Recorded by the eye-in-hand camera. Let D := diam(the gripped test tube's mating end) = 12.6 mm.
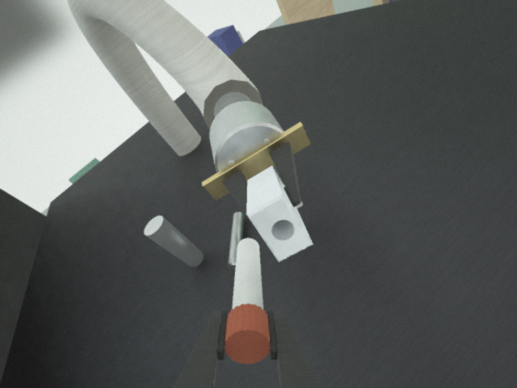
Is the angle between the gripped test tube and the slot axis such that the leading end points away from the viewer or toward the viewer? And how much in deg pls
0°
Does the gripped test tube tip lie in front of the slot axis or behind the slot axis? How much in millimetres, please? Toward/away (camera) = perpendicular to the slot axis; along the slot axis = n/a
behind, 8.1 mm
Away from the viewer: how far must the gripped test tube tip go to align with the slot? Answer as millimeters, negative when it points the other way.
-8.1
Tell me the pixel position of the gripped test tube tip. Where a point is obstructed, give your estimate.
(248, 247)
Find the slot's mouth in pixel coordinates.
(283, 230)
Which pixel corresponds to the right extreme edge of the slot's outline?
(294, 229)
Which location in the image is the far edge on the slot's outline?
(284, 240)
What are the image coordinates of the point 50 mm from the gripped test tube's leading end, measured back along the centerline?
(247, 311)
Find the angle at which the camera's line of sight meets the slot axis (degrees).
28°
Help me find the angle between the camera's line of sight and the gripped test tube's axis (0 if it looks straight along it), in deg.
30°
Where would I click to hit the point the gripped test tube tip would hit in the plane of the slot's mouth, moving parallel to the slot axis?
(248, 246)
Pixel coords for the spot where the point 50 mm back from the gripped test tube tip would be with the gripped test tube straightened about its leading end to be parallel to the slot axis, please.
(247, 311)
